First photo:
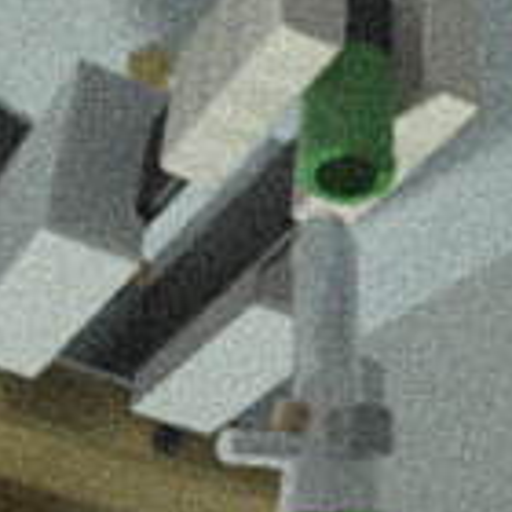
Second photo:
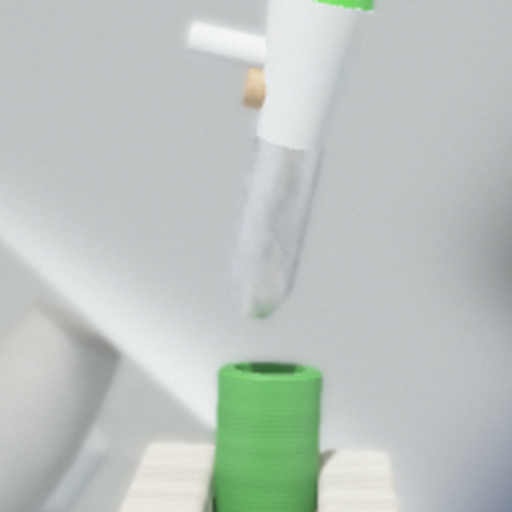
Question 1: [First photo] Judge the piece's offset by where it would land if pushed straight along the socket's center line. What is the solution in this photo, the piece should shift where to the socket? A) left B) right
B

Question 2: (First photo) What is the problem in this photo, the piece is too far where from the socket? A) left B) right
A

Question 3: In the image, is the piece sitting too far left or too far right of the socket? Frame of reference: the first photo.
Left

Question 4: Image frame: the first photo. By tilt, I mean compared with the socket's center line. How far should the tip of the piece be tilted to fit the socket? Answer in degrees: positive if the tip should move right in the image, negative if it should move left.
+2.9°

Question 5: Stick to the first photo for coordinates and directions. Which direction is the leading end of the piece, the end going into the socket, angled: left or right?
left

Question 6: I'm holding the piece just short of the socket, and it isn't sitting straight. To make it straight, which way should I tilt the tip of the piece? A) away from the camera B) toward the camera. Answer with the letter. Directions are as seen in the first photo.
A

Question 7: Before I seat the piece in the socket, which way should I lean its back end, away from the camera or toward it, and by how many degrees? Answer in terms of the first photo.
Toward the camera, by 15.9 degrees.

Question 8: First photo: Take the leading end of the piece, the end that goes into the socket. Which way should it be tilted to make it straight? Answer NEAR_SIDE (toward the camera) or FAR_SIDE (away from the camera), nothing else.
FAR_SIDE
